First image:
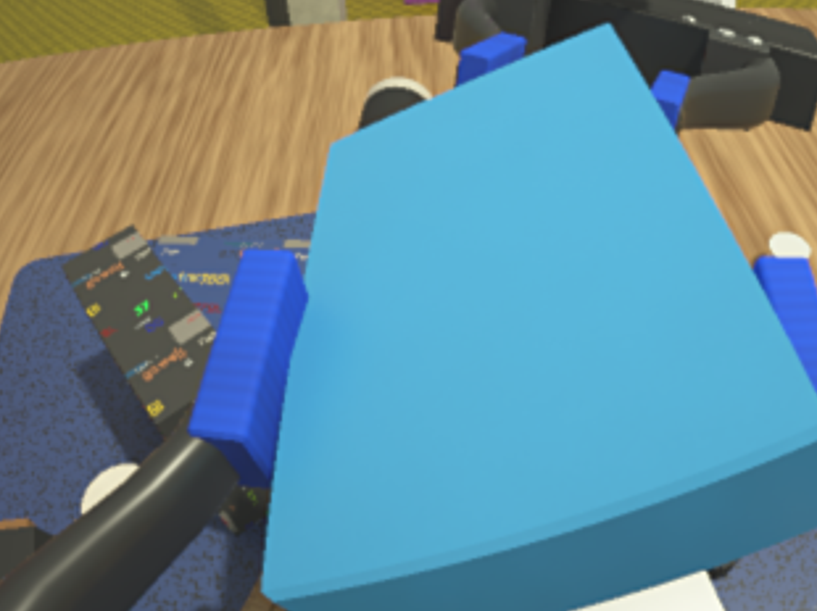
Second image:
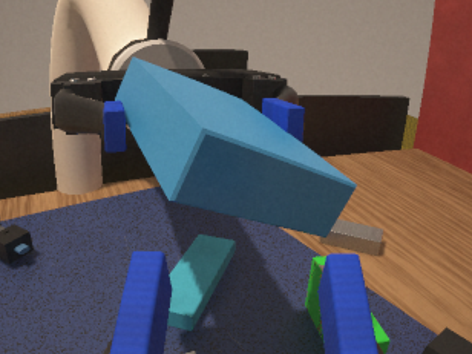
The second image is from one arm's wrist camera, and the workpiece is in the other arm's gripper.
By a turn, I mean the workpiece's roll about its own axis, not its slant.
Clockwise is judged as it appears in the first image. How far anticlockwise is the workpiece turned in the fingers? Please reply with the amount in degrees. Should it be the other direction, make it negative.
22.9
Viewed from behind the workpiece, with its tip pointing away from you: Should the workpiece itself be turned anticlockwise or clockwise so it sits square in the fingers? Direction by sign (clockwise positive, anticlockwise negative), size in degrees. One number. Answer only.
22.9
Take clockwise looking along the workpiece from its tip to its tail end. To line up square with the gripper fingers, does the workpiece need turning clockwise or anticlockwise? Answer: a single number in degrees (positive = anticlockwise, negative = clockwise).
22.9
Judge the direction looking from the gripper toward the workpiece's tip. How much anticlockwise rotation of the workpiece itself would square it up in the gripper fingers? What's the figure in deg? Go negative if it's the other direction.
-22.9
